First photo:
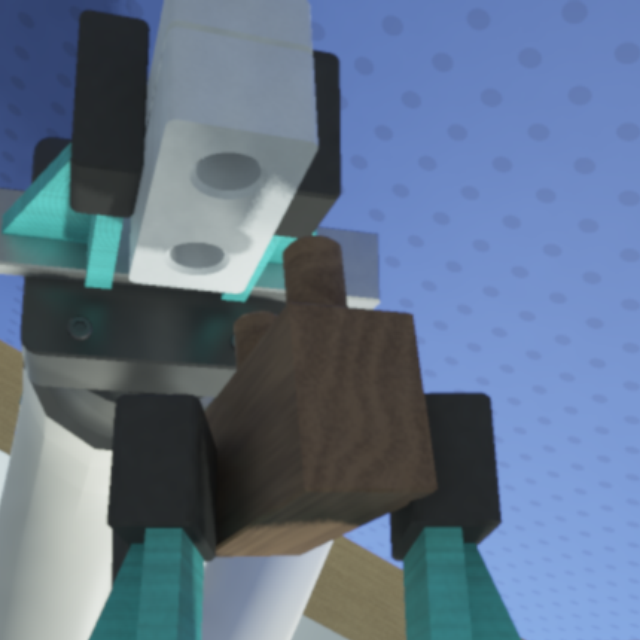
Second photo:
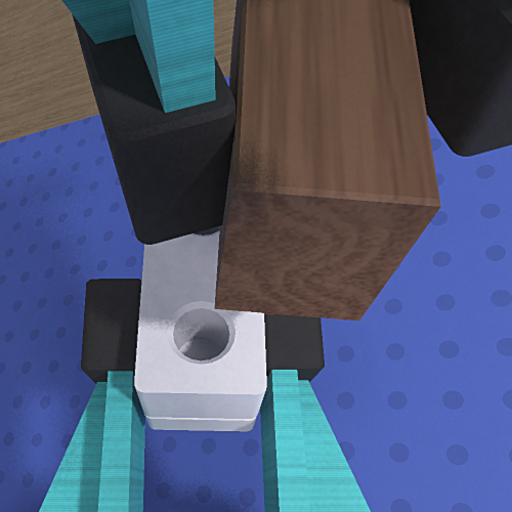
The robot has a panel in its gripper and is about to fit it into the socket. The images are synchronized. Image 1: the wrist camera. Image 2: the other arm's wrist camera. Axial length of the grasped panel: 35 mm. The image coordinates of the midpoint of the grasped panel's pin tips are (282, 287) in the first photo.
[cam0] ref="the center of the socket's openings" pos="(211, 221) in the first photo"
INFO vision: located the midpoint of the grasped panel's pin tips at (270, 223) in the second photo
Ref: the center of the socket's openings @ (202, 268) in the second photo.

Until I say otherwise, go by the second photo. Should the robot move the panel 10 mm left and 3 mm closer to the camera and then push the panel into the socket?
Not yet. Tilt the panel's tail end 2 deg left, pivoting on its leading end. Twist it 3 deg counterclockwise, as seen from its tail end. Then make that move, and slide it straight in.
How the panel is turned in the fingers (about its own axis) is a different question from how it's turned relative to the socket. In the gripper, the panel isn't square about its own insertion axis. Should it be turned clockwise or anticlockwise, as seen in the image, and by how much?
anticlockwise, 21°
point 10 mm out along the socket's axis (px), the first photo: (211, 283)
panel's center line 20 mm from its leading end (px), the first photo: (293, 420)
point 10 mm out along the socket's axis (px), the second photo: (202, 234)
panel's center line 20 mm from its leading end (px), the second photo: (296, 125)
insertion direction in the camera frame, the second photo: [0.02, 0.46, 0.89]
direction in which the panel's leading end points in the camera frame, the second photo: [-0.03, 0.46, 0.89]
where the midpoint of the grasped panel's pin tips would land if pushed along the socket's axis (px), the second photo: (263, 259)
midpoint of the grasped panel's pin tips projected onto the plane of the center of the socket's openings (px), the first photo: (280, 223)
